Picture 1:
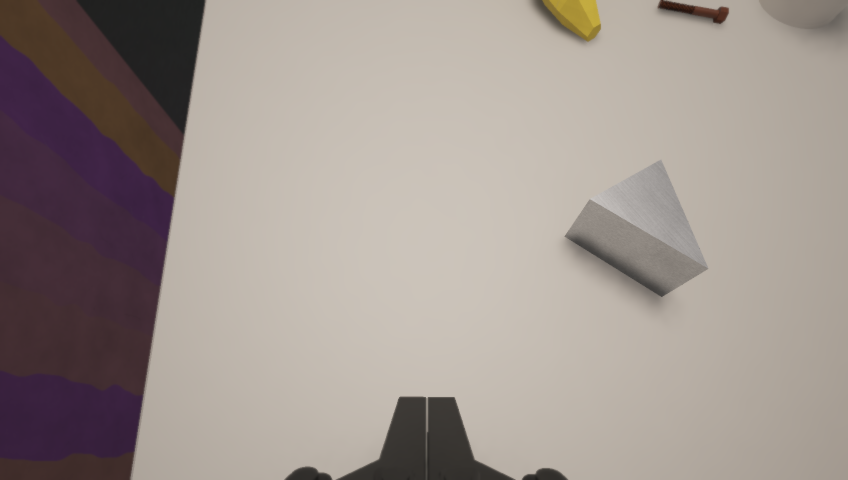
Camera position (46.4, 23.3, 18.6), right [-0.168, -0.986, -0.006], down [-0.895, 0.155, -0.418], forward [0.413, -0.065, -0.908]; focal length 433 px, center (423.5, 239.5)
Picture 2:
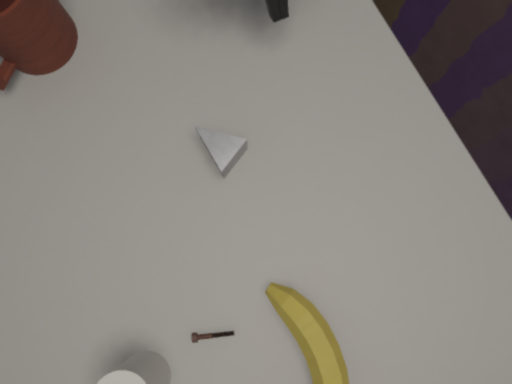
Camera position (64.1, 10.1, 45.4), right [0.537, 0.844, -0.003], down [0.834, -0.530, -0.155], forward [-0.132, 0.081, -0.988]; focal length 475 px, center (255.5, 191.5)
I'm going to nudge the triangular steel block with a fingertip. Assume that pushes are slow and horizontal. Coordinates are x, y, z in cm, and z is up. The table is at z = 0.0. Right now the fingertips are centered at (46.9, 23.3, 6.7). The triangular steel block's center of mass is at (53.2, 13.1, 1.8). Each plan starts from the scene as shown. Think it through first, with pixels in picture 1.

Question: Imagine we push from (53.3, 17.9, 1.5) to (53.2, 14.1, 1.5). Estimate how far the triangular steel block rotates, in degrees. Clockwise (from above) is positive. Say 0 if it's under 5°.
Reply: Center of mass: (632, 226)
Path: (523, 243) to (608, 232)
The line of the push goes through the center of mass.
The fingertip meets that side 45° from head-on, so it slides along it, and the force ends up left of the center of mass.
That turns it clockwise.
Answer: 22

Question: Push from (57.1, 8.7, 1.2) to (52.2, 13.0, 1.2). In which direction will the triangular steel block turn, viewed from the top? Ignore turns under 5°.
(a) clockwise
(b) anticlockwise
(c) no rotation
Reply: Center of mass: (632, 226)
Path: (685, 147) to (638, 250)
Looking along the push, its line passes 0.7 cm left of the center of mass.
Pushing on the left turns it clockwise.
Answer: a
